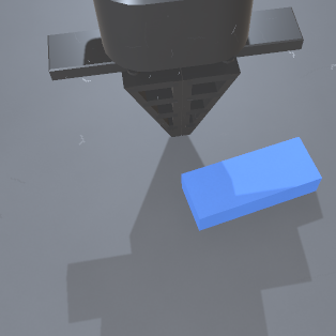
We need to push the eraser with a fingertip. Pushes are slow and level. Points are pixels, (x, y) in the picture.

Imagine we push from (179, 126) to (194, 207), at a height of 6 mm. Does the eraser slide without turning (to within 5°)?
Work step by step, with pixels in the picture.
In the picture, it goes mostly down.
The center of mass is at (250, 182).
The push's line passes left of the center of mass.
Pushing down, left of the center of mass, turns it counterclockwise.
Answer: No.
